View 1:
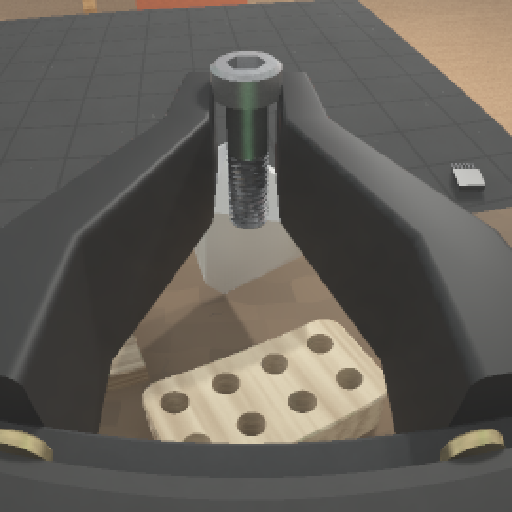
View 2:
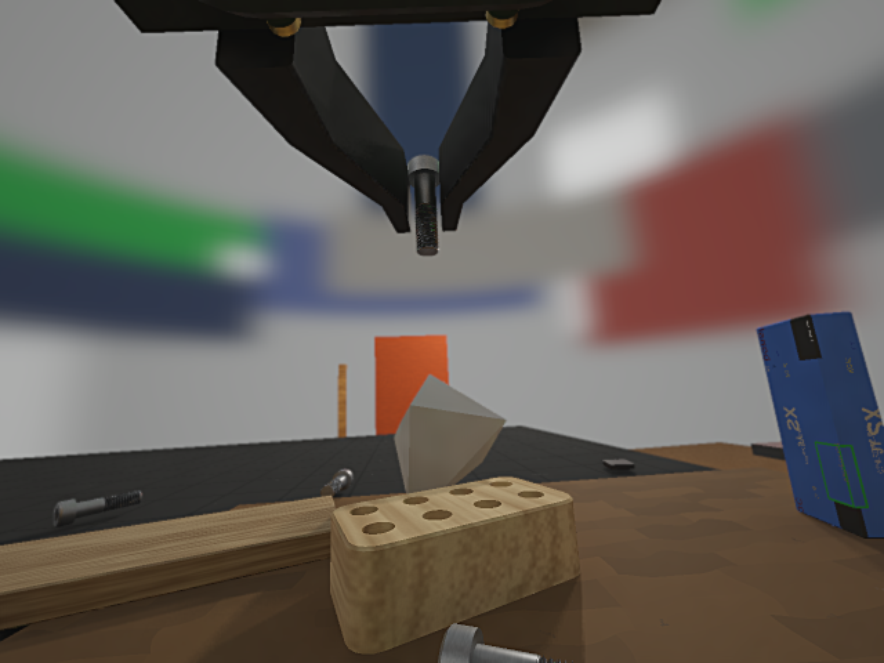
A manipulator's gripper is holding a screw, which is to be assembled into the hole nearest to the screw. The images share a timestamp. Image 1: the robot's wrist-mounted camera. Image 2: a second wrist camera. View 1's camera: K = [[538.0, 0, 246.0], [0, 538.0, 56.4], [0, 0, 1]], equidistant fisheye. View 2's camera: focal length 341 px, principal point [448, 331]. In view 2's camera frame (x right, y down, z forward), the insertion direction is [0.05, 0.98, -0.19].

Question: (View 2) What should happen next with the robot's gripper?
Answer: It's lined up and straight, so guide it straight in.
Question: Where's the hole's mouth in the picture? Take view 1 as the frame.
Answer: [251, 424]
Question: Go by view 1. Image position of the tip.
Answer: [249, 218]
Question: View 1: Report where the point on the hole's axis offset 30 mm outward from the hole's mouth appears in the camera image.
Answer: [250, 371]
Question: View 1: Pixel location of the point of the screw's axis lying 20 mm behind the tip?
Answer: [247, 133]
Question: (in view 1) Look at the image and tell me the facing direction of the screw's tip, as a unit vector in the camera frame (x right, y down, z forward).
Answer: [0.02, 0.93, 0.37]
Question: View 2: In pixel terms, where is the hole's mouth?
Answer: [437, 514]
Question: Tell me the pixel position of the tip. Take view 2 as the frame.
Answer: [427, 252]
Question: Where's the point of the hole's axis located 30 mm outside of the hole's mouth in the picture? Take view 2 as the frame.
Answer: [433, 412]
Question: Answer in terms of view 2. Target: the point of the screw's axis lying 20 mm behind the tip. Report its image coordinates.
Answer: [425, 200]
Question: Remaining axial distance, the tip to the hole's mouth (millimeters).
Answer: 84.4 mm
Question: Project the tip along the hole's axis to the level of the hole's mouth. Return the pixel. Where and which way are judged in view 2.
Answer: [438, 514]
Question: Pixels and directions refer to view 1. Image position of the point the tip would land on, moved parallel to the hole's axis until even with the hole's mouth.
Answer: [252, 424]
